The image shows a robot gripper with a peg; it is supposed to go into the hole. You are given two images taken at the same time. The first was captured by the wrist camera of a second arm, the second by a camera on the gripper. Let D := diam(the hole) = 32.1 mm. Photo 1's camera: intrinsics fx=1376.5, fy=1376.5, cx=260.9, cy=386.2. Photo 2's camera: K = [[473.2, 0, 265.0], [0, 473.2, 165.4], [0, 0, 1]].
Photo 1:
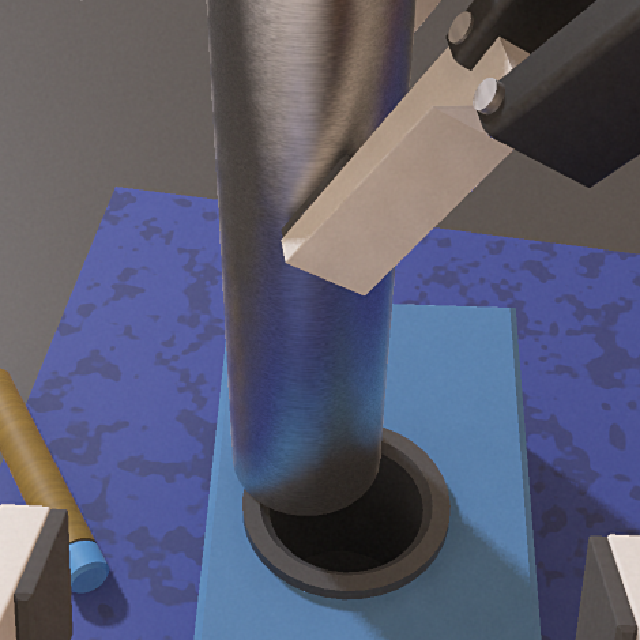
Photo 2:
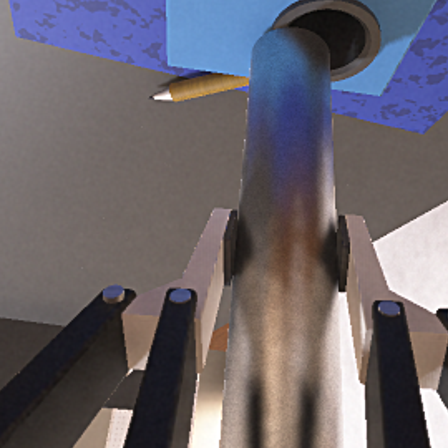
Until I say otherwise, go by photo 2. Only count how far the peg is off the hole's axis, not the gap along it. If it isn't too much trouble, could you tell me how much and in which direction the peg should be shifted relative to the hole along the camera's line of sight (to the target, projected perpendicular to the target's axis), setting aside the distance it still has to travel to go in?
6 mm toward the camera

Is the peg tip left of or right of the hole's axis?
Left

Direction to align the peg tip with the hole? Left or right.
Right
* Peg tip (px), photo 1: (306, 455)
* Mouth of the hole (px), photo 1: (346, 501)
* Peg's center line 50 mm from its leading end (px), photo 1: (307, 290)
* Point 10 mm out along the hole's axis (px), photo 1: (347, 472)
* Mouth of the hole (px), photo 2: (324, 45)
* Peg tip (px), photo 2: (290, 57)
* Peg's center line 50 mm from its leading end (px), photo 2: (287, 163)
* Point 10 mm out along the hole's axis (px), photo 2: (324, 64)
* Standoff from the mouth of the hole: 0 mm
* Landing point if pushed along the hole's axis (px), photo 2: (290, 57)
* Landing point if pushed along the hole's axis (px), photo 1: (306, 455)
